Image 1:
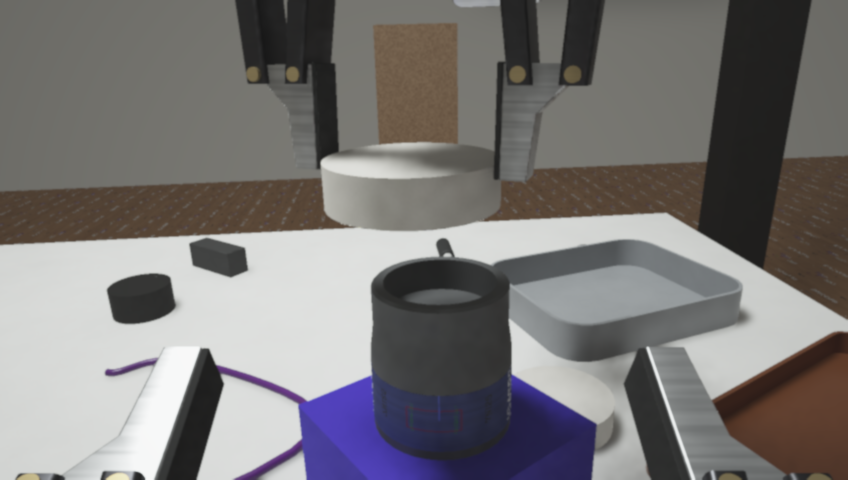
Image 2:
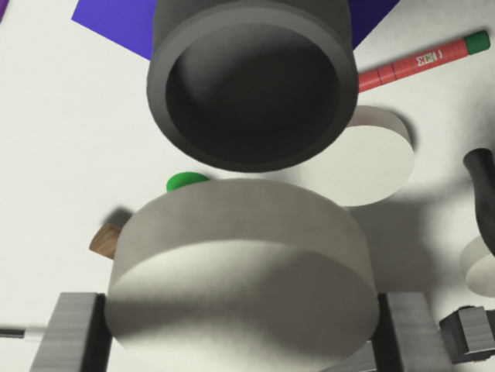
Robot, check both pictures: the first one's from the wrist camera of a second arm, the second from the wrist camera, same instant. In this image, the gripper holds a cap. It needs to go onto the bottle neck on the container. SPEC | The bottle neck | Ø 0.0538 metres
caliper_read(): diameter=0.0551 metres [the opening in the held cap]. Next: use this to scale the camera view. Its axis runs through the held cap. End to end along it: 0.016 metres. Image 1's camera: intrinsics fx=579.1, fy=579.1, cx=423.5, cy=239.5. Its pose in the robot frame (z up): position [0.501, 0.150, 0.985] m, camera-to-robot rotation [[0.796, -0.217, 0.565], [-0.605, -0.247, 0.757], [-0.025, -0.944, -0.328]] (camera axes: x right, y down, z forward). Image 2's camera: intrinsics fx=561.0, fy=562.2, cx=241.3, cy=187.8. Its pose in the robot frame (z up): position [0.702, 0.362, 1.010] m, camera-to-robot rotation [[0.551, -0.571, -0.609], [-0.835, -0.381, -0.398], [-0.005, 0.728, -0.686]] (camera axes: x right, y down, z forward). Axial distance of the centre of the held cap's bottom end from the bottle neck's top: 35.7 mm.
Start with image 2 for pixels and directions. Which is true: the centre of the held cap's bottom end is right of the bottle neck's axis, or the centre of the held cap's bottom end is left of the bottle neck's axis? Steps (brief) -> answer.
Leading end at [242, 264], bottle neck at [252, 101]
Gap along the axis ≈ 35.7 mm
Pushed straight on, it lands at [242, 159]
Its miss has a component of 10.0 px left
Scale that way ≈ 3.75 px/mm
Offset = 10.0 / 3.75 = 2.7 mm
Answer: left
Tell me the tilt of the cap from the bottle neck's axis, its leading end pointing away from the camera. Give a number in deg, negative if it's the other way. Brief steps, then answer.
If it were straight, the cap would be seen about 54° from end-on
It's seen about 54° from end-on
Its rear end leans 54 - 54 = 0°
Answer: 0
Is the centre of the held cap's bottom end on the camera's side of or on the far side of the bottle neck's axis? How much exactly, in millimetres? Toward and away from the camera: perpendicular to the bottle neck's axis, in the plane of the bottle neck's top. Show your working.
Image 2: leading end at [242, 264], bottle neck at [252, 101]
Image 1: leading end at [412, 204], bottle neck at [439, 280]
Let g be the gap along the axis, d the offset away from image 2's camera, and s the offset to the right in image 2
s ≈ -2.7 mm
In image 2 it looks 37.9 mm out along the axis: 0.61 g + 0.79 d + 0.01 s = 37.9
In image 1 it looks 25.6 mm out along the axis: 0.92 g - 0.37 d - 0.12 s = 25.6
Solving: g = 35.7 mm, d = 20.4 mm
Answer: 20.4 mm to the far side
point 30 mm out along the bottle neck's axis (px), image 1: [438, 205]
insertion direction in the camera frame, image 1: [0.02, 0.94, 0.33]
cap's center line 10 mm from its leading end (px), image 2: [241, 300]
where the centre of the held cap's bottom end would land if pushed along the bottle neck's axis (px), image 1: [415, 300]
